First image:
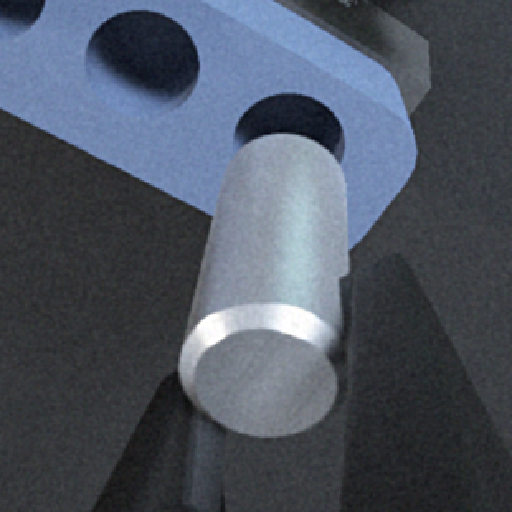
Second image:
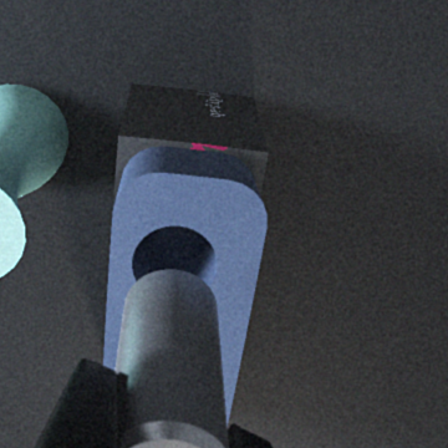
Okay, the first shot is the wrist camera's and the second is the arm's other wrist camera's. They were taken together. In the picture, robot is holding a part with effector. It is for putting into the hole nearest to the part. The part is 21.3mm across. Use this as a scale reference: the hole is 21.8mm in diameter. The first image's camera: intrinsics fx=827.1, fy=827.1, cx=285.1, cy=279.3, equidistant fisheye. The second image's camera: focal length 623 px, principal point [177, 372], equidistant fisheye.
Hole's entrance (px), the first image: [288, 144]
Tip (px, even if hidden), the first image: [284, 185]
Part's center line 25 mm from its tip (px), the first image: [276, 262]
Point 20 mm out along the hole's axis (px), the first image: [289, 195]
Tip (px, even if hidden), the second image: [170, 305]
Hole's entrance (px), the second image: [174, 265]
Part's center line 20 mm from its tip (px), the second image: [169, 357]
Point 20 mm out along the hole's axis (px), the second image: [174, 302]
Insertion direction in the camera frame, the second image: [0.00, -0.58, 0.82]
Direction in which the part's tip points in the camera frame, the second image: [0.01, -0.62, 0.78]
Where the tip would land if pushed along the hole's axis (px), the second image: [171, 270]
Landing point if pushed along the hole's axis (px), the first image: [284, 138]
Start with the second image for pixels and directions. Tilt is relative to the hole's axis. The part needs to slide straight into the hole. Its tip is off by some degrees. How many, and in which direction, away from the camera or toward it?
3 degrees, toward the camera.
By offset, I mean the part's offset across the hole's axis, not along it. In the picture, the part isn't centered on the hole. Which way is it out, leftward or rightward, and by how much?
Leftward, 0.8 mm
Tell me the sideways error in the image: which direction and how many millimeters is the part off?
Left, 0.8 mm
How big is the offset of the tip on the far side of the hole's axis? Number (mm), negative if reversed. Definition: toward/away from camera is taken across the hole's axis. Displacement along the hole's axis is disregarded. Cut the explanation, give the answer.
1.4
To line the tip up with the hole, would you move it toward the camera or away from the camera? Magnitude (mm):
Toward, 1.4 mm
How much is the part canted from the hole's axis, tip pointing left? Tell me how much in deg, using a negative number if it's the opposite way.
0
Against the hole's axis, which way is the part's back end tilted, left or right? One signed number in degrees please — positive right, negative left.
0
